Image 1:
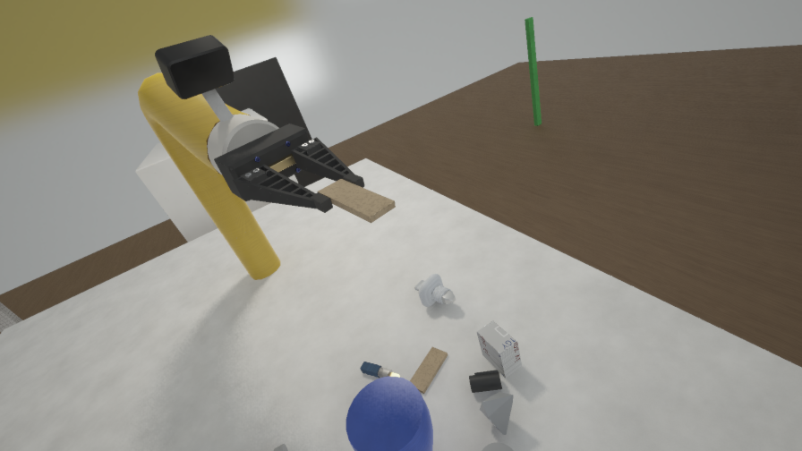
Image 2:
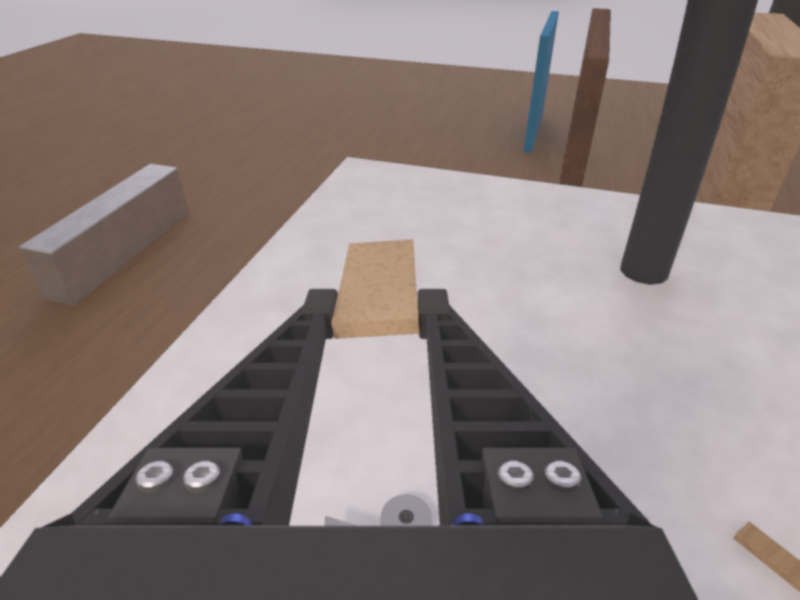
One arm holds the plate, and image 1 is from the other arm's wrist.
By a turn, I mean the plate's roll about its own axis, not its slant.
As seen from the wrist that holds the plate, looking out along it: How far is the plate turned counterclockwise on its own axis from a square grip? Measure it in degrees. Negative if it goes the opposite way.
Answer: +4.0
